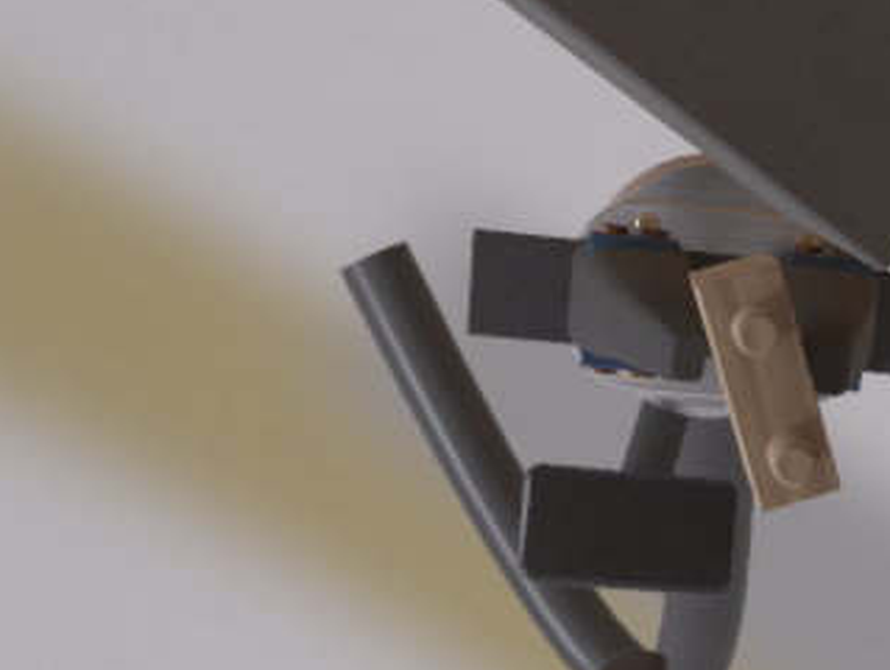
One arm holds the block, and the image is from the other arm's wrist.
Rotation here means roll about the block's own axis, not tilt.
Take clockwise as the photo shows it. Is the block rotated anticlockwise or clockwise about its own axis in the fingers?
anticlockwise
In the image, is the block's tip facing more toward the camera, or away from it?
toward
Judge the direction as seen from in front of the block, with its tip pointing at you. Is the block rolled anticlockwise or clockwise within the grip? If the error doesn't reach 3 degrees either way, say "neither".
anticlockwise
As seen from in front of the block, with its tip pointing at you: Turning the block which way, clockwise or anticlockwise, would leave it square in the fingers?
clockwise
